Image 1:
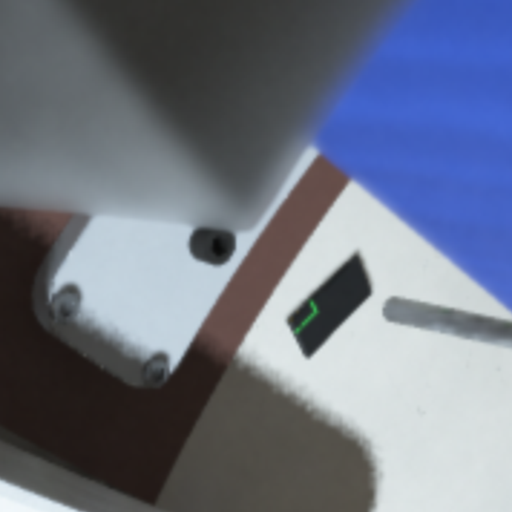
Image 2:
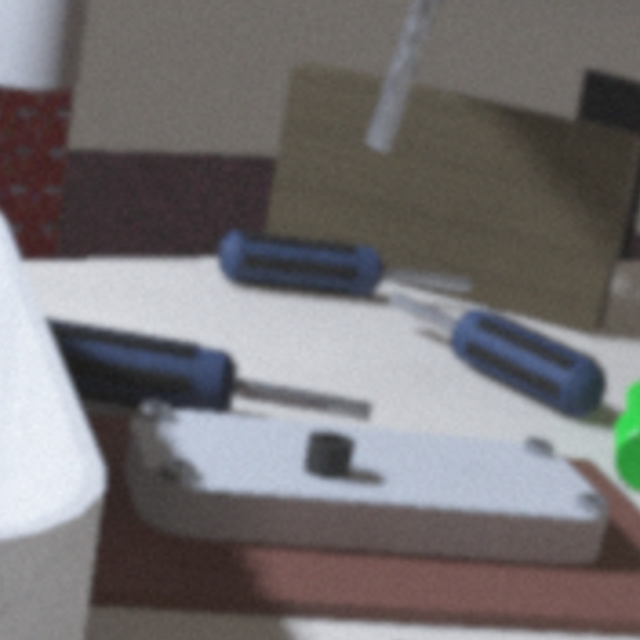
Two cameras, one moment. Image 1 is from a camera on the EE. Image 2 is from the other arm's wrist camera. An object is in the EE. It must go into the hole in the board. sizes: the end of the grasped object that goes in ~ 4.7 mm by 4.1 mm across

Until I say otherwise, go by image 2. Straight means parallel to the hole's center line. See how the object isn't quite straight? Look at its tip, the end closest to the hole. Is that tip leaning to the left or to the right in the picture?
Left
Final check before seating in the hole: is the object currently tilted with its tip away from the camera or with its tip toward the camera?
It is tilted with its tip 4° away from the camera.
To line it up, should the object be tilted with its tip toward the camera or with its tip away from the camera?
Tilt it 4° with its tip toward the camera.
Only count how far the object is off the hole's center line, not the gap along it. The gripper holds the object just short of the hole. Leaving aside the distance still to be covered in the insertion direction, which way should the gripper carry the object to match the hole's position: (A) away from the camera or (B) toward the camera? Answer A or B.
A
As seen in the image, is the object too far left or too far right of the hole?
Too far left
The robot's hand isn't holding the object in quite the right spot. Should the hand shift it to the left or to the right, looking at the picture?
It should shift it to the right.
